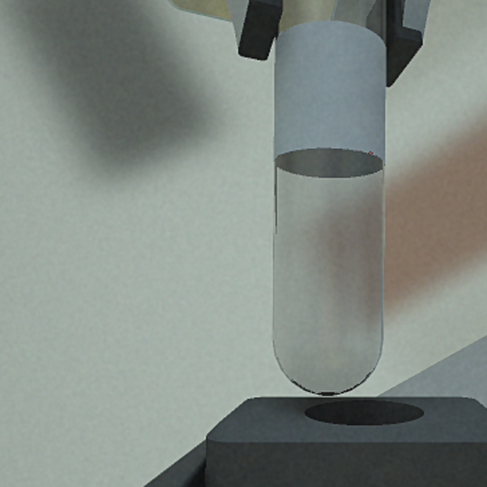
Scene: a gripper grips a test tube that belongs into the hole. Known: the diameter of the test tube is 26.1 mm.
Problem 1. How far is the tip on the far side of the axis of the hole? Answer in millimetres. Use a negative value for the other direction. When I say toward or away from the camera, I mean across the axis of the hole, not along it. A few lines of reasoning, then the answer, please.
Tip at (327, 393), hole at (364, 411)
Gap along the axis ≈ 3.3 mm
Pushed straight in, it lands at (327, 408)
Its miss has a component of 3.5 px away from the camera
Scale that way ≈ 0.9 px/mm
Offset = 3.5 / 0.9 = 3.9 mm
So: 3.9

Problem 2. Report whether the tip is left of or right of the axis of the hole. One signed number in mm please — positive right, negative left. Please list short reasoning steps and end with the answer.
Tip at (327, 393), hole at (364, 411)
Gap along the axis ≈ 3.3 mm
Pushed straight in, it lands at (327, 408)
Its miss has a component of 36.4 px left
Scale that way ≈ 4.31 px/mm
Offset = 36.4 / 4.31 = 8.4 mm
So: -8.4

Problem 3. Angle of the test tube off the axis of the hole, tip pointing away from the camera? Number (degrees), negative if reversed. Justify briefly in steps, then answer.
If it were straight, the test tube would be seen about 80° from end-on
It's seen about 80° from end-on
Its back end leans 80 - 80 = 0°
So: 0

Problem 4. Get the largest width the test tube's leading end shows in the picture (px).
22 px

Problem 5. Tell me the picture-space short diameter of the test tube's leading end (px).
4 px

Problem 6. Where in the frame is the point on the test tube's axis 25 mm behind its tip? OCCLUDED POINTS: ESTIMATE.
(328, 288)

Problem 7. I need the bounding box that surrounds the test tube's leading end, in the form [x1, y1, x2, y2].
[316, 392, 338, 395]

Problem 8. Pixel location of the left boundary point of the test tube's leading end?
(316, 393)

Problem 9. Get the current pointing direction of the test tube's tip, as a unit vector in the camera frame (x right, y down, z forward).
[-0.01, 1.00, -0.01]

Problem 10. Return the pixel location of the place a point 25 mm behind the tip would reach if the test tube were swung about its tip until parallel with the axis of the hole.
(328, 288)
